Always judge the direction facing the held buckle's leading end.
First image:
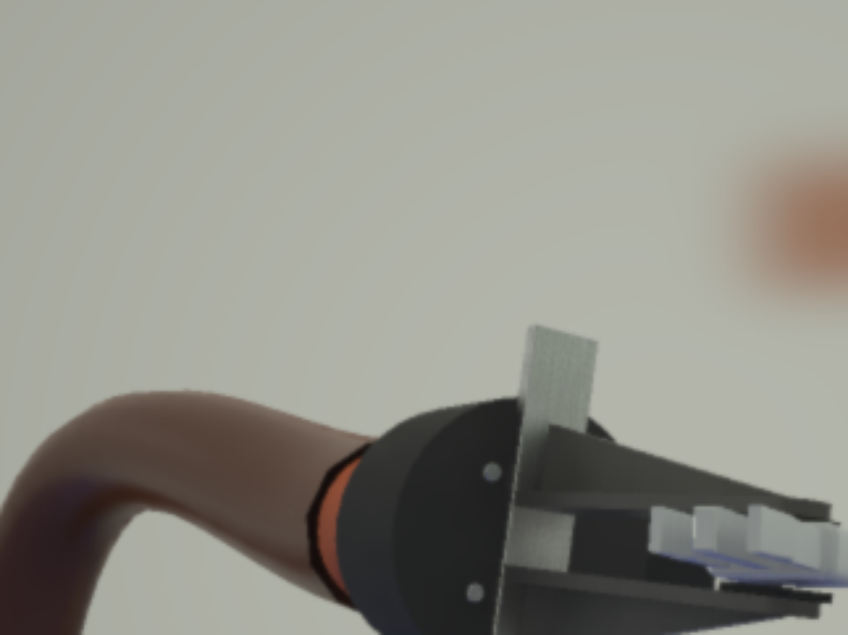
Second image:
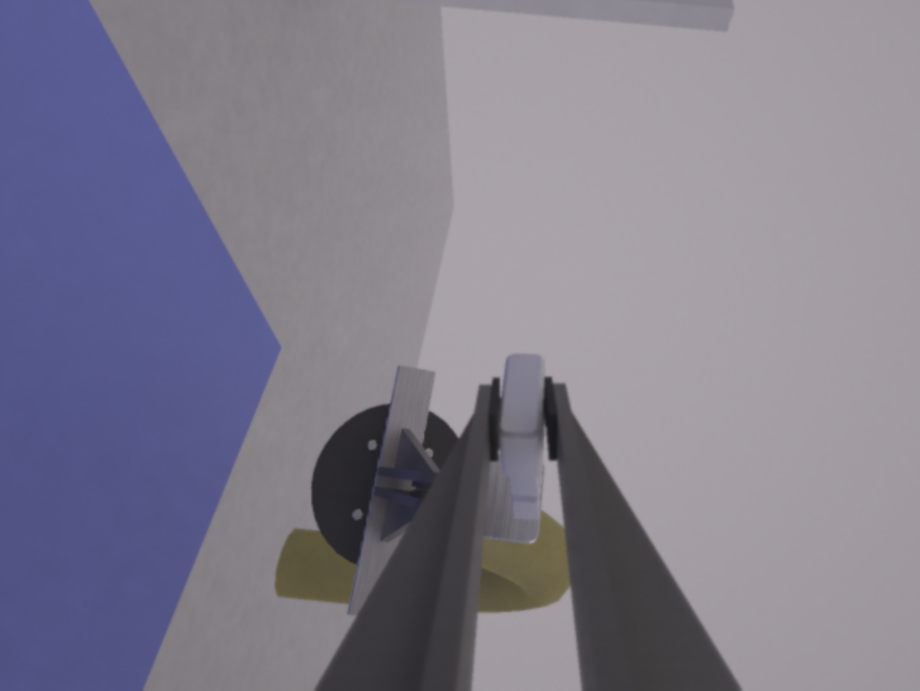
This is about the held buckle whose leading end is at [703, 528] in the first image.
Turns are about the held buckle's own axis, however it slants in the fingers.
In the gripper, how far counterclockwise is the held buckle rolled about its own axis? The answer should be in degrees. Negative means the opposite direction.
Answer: 5

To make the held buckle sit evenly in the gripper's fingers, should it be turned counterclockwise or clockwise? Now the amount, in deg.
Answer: 5° clockwise
